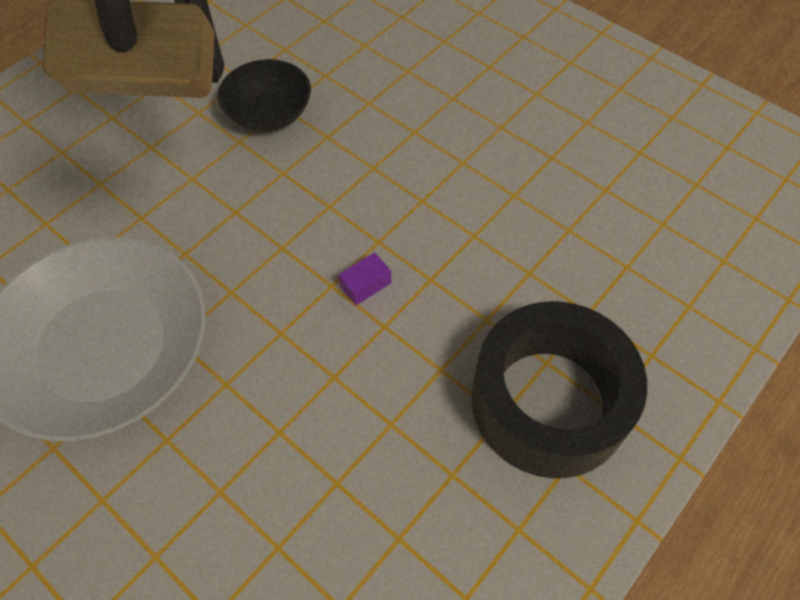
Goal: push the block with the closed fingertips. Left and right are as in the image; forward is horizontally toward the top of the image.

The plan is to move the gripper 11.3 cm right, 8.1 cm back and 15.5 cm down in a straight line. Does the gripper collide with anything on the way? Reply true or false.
false
